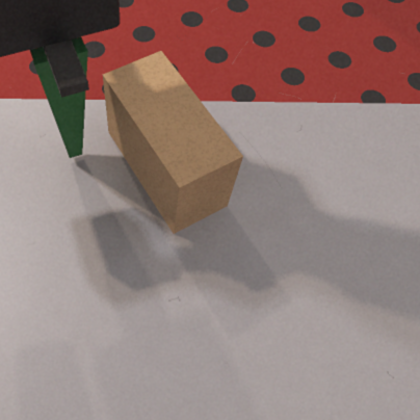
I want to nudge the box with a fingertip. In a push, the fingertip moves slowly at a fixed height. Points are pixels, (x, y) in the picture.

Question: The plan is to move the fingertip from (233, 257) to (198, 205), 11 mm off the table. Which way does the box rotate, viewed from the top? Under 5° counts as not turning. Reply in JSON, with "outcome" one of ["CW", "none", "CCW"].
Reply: {"outcome": "none"}

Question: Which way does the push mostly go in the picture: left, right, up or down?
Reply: up
